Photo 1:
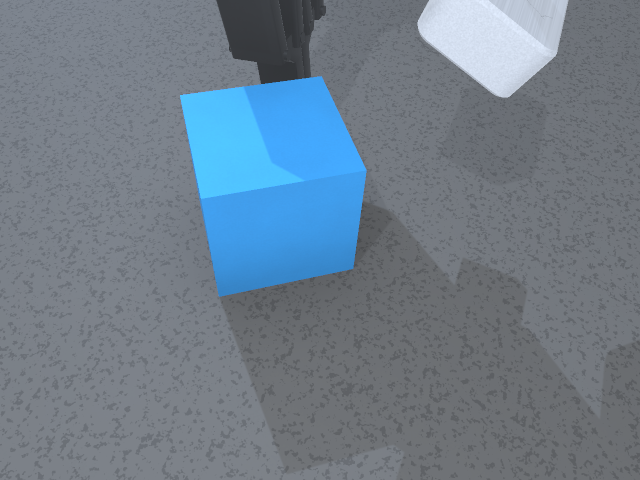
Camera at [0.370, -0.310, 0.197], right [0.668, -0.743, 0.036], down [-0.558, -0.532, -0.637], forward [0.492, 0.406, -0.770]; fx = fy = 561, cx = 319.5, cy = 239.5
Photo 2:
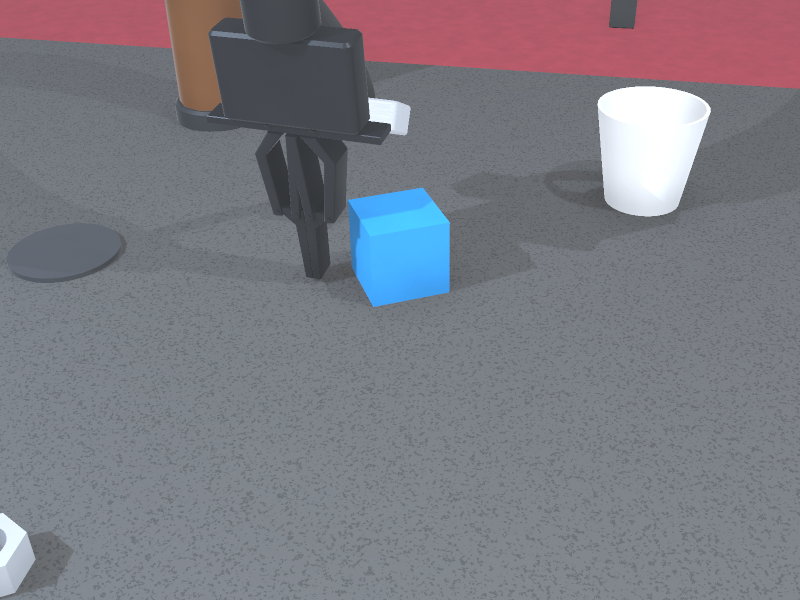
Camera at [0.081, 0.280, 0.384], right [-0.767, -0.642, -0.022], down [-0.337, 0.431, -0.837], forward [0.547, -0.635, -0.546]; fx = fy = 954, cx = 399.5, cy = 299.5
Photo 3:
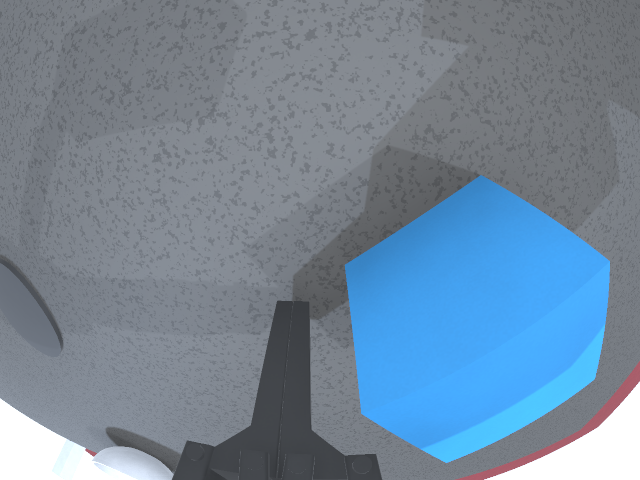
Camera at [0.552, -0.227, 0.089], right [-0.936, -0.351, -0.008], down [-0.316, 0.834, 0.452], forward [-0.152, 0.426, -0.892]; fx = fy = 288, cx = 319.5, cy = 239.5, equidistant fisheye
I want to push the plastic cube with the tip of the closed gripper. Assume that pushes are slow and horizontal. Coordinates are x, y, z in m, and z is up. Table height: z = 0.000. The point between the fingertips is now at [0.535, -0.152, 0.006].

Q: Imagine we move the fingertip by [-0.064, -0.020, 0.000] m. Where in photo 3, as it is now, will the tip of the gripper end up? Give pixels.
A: [454, 321]

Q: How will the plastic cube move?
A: It slides, and turns counterclockwise by about 40° (seen from above).

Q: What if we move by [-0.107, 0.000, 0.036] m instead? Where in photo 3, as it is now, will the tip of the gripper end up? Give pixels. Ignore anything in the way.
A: [516, 415]
